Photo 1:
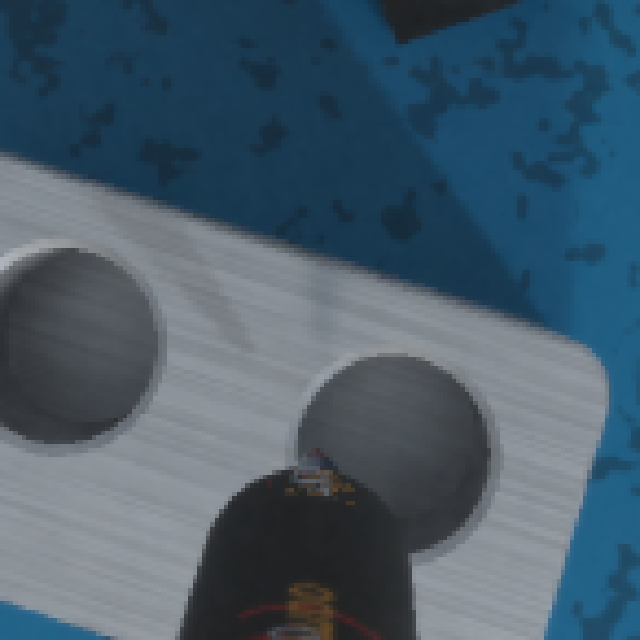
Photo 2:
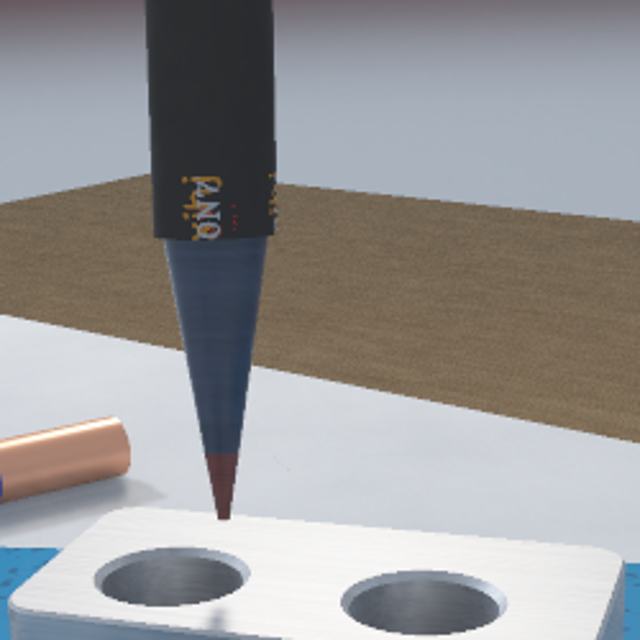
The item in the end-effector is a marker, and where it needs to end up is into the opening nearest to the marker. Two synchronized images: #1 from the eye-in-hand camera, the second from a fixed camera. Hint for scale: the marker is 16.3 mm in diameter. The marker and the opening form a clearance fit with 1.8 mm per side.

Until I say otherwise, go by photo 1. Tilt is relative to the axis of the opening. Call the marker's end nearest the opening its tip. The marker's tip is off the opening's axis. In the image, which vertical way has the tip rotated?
Up

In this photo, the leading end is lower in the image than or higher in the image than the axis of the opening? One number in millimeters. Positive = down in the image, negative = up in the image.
-1
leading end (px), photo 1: (316, 457)
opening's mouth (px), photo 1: (393, 455)
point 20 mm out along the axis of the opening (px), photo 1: (397, 479)
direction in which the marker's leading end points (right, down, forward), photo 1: [0.01, 0.07, 1.00]
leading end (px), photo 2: (223, 519)
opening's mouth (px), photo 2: (171, 575)
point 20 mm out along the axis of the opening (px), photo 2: (164, 438)
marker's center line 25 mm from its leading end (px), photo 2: (218, 337)
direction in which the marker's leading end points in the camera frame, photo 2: [0.03, 0.97, 0.25]
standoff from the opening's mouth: 8 mm
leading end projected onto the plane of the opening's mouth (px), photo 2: (226, 576)
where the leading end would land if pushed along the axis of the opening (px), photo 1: (318, 448)
